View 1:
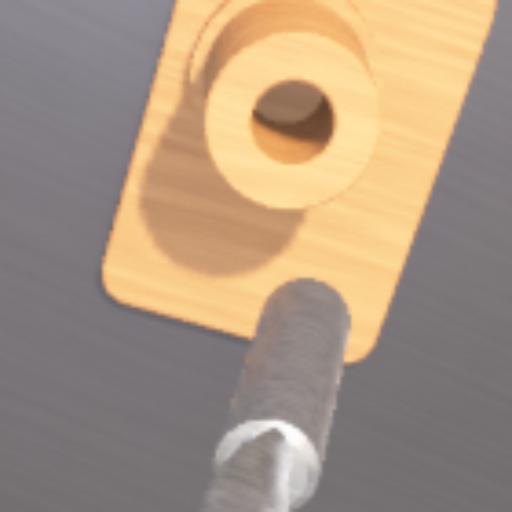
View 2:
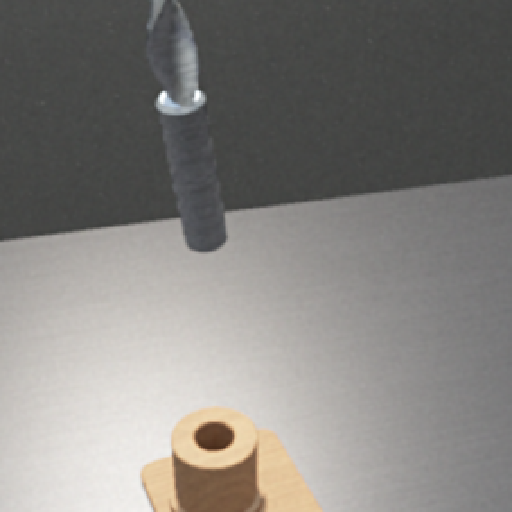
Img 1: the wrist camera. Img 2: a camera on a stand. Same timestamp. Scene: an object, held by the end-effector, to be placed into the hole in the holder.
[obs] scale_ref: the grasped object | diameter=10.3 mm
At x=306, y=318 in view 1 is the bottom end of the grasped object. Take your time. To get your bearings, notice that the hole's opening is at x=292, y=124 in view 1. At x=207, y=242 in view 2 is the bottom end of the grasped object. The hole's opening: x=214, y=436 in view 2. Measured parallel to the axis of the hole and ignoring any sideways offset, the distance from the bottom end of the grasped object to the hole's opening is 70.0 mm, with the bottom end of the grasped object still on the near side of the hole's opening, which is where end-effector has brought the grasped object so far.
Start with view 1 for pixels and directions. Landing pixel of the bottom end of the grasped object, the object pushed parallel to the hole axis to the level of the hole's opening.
x=281, y=142
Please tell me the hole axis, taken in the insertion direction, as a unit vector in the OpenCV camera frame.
[0.00, -0.52, 0.85]
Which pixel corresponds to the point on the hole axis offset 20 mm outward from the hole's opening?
x=299, y=165
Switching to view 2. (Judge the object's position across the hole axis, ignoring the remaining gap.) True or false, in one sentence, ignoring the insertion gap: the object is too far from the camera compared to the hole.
False, it is not too far from the camera.
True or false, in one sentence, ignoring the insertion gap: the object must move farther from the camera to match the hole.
True, it must move farther from the camera.
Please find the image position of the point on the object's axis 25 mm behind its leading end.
x=190, y=156
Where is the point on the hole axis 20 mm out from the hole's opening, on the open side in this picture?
x=212, y=385
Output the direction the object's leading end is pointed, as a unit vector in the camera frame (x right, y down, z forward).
[0.07, 0.70, 0.71]
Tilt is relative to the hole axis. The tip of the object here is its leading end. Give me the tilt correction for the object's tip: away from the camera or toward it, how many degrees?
Toward the camera, 6°
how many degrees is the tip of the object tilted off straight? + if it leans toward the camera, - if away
-6°
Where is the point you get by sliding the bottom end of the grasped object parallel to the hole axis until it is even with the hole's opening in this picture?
x=215, y=443
